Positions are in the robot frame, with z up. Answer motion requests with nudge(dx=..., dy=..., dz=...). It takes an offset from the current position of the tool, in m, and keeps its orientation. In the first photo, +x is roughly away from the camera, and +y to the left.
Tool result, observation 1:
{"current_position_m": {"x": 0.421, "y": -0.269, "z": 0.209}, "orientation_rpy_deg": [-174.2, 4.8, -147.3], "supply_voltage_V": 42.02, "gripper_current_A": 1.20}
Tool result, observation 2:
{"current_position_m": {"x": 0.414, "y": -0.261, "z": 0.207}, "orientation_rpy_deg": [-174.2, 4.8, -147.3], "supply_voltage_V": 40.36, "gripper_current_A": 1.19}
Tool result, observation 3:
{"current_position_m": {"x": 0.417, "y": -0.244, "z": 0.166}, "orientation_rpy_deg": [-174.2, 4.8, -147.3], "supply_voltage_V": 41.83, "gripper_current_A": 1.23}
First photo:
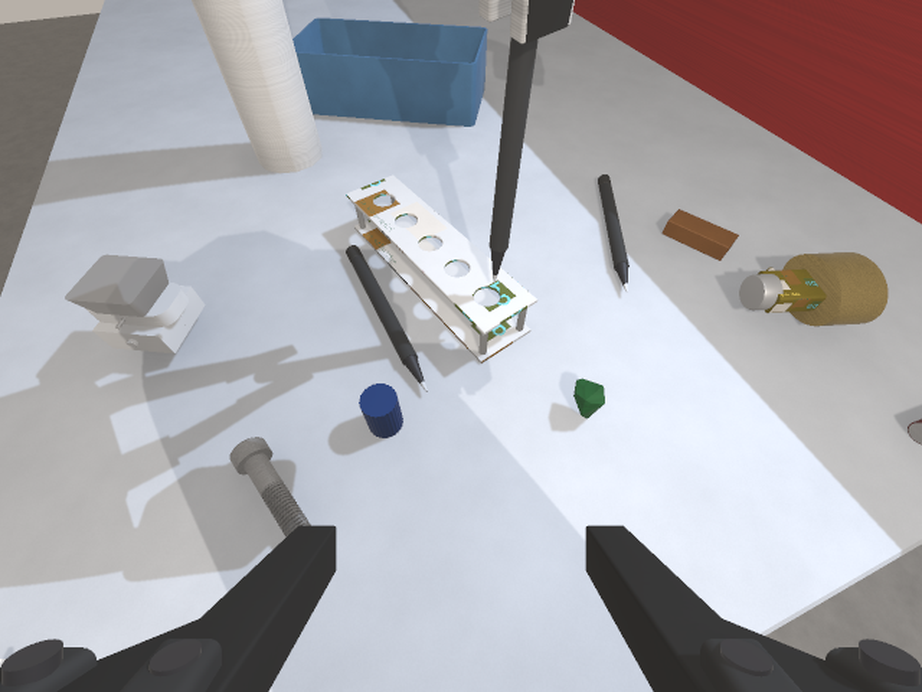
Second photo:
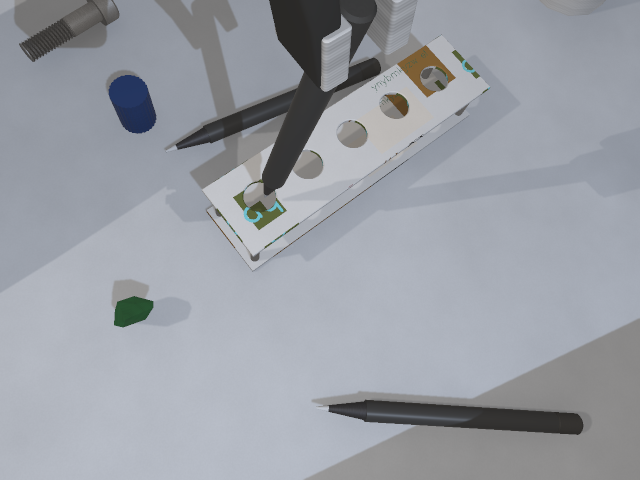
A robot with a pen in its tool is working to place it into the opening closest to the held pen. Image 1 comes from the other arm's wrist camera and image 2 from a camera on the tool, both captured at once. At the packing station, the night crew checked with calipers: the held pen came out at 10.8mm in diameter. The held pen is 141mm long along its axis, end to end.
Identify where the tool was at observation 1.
{"x": 0.421, "y": -0.269, "z": 0.209}

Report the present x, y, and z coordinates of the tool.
{"x": 0.417, "y": -0.244, "z": 0.166}

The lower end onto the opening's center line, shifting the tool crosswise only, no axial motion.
nudge(dx=-0.002, dy=0.004, dz=0.000)

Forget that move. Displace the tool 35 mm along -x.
nudge(dx=-0.035, dy=0.000, dz=0.000)
